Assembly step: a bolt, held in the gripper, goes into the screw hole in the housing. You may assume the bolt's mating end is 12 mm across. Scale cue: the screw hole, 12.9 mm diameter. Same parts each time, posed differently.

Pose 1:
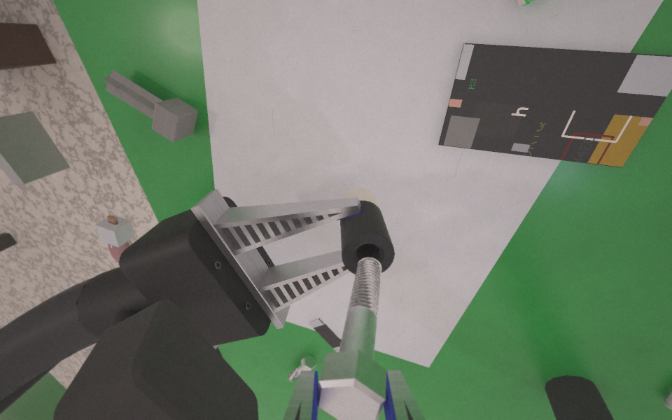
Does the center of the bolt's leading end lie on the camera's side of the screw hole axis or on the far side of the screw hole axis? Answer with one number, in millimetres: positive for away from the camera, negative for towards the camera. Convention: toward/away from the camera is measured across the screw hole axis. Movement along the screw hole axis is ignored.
1.7

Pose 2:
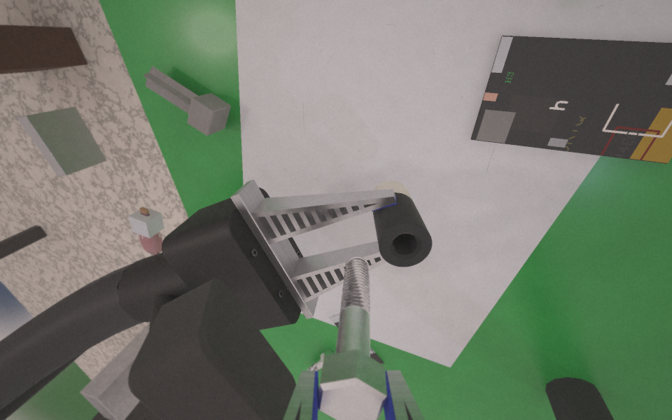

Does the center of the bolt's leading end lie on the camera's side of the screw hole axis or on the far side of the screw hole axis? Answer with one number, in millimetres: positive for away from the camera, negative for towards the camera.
0.8

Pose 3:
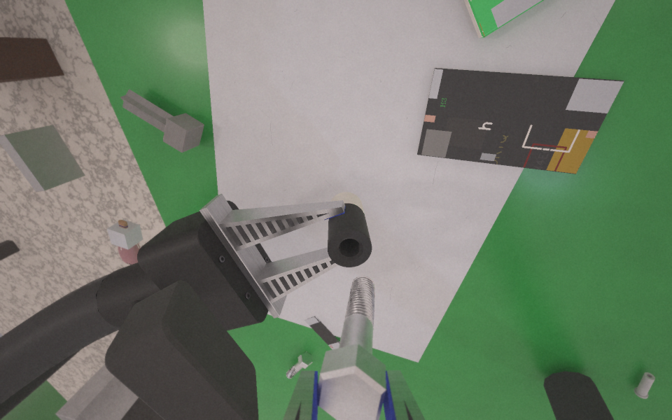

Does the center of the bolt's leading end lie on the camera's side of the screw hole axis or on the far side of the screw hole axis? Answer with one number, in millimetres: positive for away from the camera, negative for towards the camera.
3.3

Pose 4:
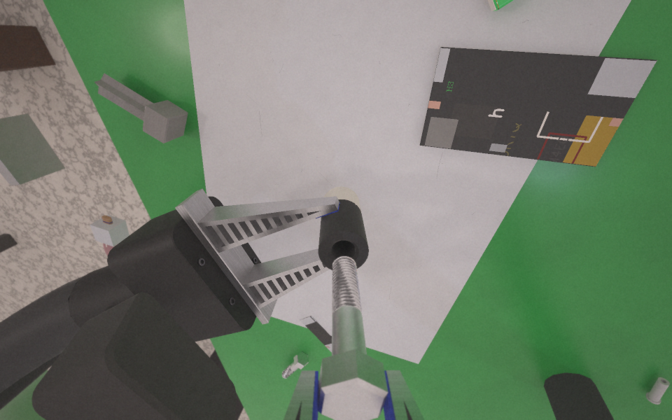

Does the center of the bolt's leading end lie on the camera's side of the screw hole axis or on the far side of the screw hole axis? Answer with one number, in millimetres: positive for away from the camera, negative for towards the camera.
0.0

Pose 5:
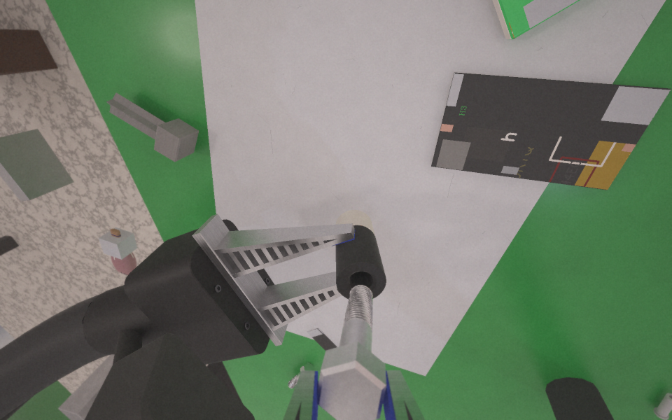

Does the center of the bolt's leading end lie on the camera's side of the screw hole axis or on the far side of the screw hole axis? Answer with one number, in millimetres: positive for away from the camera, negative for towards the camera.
1.5

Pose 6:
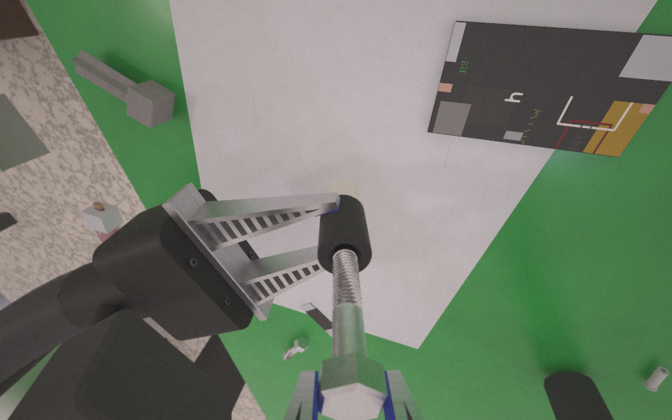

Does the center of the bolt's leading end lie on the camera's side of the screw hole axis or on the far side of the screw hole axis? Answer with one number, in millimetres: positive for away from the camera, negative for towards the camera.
0.1

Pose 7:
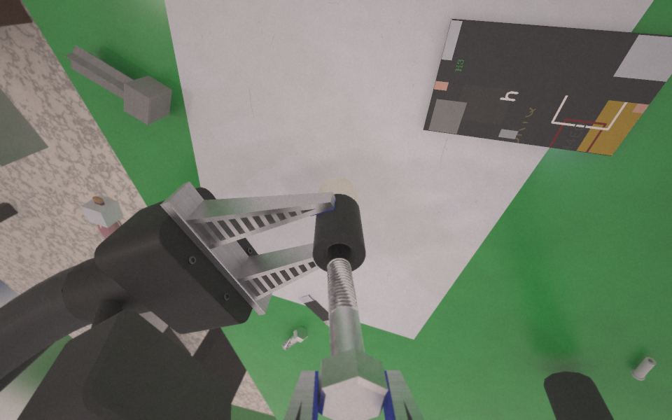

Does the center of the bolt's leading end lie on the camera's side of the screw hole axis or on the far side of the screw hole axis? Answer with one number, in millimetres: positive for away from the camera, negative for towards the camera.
3.2
